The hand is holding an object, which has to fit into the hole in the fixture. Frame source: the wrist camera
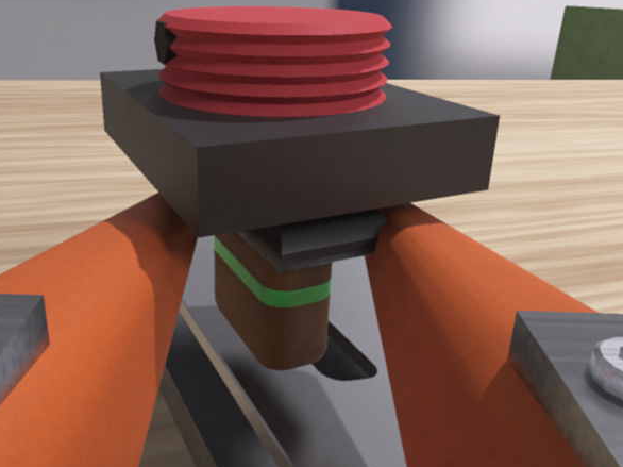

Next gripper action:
Swing the object's tail end 7 degrees right and 5 degrees farther from the camera, pivoting on its tip. Shift the object 11.0 mm right and 12.9 mm farther from the camera. Then push it straight in.

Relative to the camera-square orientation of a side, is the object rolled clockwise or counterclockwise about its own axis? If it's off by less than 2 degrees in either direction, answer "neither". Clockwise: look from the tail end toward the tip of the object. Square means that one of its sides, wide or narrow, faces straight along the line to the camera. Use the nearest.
Counterclockwise

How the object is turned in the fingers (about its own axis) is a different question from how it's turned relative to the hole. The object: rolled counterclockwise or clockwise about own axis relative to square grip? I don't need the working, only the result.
Counterclockwise

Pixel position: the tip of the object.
[266, 326]

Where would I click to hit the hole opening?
[320, 340]

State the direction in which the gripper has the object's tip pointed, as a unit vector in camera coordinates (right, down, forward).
[-0.02, 0.93, 0.37]

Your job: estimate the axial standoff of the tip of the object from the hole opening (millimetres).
7.3

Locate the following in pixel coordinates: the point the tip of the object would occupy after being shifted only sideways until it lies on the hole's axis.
[327, 309]

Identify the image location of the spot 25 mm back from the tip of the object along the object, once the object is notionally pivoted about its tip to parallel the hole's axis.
[289, 200]
